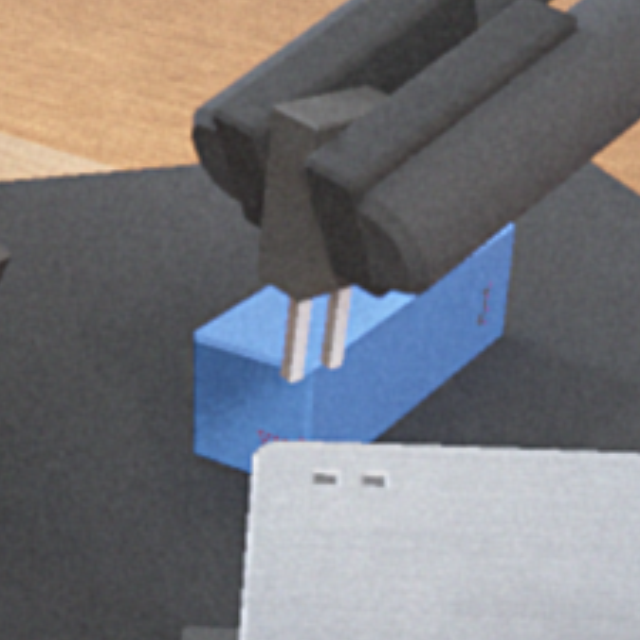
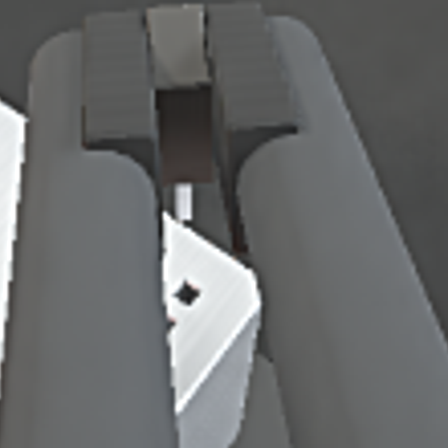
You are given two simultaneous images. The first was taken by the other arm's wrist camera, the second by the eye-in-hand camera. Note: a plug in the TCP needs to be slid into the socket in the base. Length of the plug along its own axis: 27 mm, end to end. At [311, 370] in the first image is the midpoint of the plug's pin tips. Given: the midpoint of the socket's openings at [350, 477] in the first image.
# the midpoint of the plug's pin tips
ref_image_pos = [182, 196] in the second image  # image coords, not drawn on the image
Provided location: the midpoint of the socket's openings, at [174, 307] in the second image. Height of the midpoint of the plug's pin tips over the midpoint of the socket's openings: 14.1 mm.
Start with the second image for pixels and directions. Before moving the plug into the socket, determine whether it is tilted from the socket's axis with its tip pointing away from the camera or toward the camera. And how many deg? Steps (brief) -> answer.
Tip at [182, 196]
20 mm back along its center line: [179, 86]
If it were straight, that would be at [193, 82]
The difference has a component of 4.8 px toward the camera
At about 7.18 px/mm, that's 4.8 / 7.18 = 0.7 mm
Its tail end leans asin(0.7 / 20) = 2° that way, so its tip points away from the camera
Final answer: away, 2 degrees

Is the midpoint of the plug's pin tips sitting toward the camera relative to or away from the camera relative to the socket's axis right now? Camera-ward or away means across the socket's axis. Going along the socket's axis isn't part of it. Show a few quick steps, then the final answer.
The second image: tip at [182, 196], socket at [174, 307]
The first image: tip at [311, 370], socket at [350, 477]
Let g be the gap along the axis, d the offset away from the second image's camera, and s the offset to the right in the second image
s ≈ -0.4 mm
In the second image it looks 12.2 mm out along the axis: 0.52 g + 0.85 d = 12.2
In the first image it looks 10.4 mm out along the axis: 0.86 g - 0.28 d + 0.43 s = 10.4
Solving: g = 14.1 mm, d = 5.7 mm
Final answer: away

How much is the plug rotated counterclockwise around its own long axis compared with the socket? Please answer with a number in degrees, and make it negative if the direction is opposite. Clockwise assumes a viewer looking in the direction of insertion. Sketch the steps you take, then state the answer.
Across its tip, its midline runs from [175, 196] to [188, 195]
Matched to the socket, that would run from [177, 192] to [187, 199]
So it's rolled about 41° counterclockwise
Final answer: +41
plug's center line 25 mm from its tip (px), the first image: [341, 126]
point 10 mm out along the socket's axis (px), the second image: [179, 259]
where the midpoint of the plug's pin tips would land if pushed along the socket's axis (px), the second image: [175, 265]
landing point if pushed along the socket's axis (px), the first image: [305, 492]
